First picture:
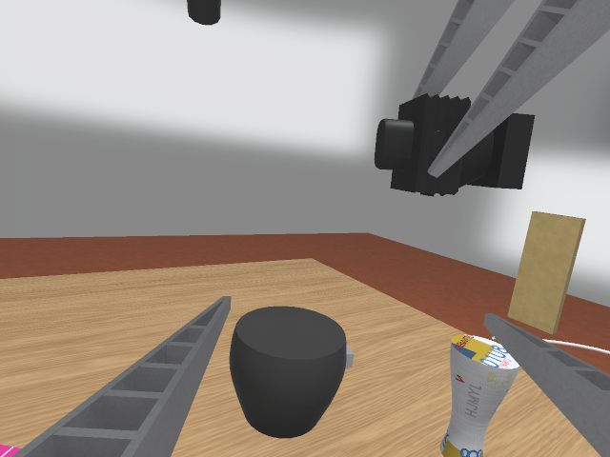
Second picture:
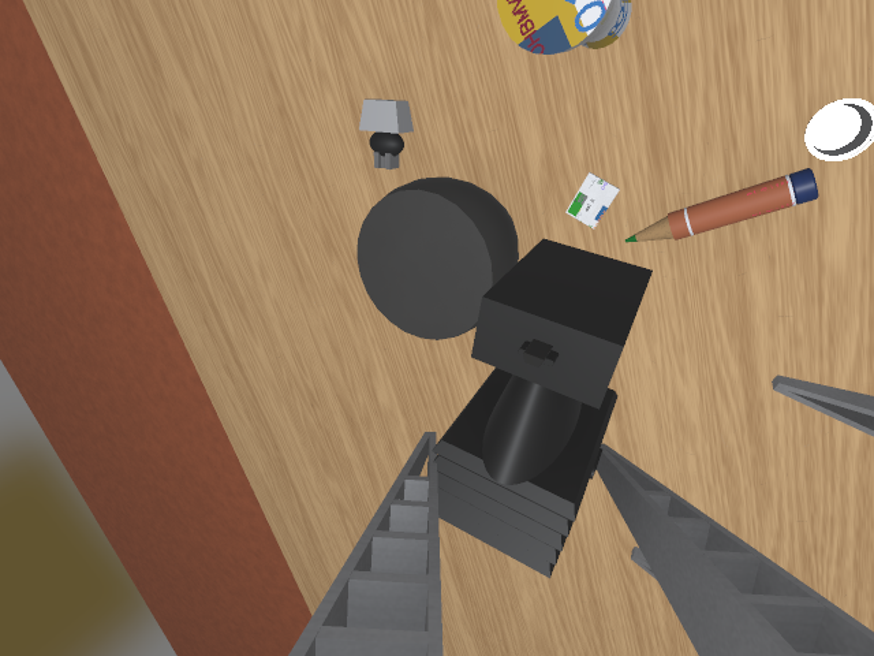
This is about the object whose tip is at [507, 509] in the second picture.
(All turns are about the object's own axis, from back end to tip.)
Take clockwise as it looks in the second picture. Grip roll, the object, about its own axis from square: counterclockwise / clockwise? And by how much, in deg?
Clockwise, 27°
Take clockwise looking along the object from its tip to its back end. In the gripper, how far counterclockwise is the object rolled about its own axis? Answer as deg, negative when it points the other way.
27
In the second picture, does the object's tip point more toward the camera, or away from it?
Away
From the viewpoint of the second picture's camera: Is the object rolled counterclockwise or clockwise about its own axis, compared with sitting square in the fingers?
Clockwise
